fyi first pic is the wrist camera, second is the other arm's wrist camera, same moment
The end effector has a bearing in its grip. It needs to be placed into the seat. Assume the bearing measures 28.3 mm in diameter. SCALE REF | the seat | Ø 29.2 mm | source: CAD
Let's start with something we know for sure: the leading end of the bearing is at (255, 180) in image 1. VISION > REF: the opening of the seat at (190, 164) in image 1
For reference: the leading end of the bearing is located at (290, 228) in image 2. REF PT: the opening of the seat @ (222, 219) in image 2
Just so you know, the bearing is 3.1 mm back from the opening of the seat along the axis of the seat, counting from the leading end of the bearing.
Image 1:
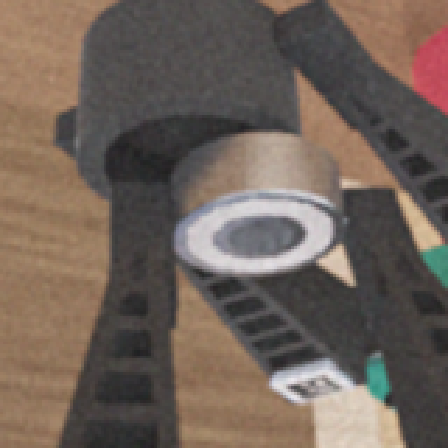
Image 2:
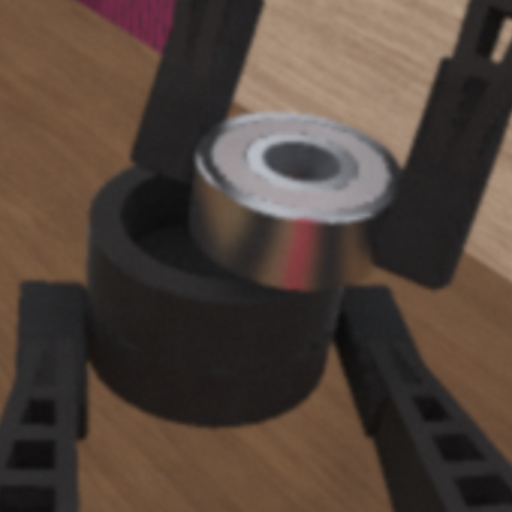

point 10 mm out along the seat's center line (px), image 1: (192, 216)
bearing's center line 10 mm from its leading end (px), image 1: (259, 233)
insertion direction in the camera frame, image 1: [-0.03, -0.80, 0.60]
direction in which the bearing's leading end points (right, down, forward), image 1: [-0.03, -0.79, 0.61]
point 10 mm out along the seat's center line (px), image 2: (229, 159)
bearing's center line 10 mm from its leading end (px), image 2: (301, 166)
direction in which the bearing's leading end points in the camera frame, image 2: [-0.08, 0.87, 0.49]
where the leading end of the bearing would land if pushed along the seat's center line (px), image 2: (287, 246)
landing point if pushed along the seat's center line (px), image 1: (254, 165)

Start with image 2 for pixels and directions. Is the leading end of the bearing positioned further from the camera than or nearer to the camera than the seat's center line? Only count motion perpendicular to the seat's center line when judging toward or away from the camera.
nearer

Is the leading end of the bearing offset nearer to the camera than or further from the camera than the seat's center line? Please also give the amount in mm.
4.5 mm nearer
